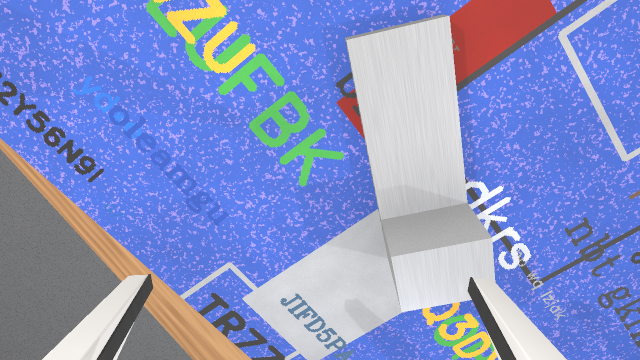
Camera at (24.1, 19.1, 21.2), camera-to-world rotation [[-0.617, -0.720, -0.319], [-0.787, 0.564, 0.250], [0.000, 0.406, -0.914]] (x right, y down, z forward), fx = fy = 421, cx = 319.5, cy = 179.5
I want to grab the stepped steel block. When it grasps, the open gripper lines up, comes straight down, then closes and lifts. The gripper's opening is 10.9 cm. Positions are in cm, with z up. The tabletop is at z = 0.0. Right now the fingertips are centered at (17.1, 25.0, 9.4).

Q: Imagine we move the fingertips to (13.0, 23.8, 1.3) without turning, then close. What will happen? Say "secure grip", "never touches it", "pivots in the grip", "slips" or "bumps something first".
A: secure grip

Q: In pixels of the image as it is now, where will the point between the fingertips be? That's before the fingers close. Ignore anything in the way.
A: (377, 226)

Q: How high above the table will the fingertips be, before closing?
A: 1.3 cm

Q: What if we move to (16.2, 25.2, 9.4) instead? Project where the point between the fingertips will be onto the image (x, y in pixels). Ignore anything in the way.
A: (321, 302)

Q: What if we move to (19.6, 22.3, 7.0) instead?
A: (327, 158)
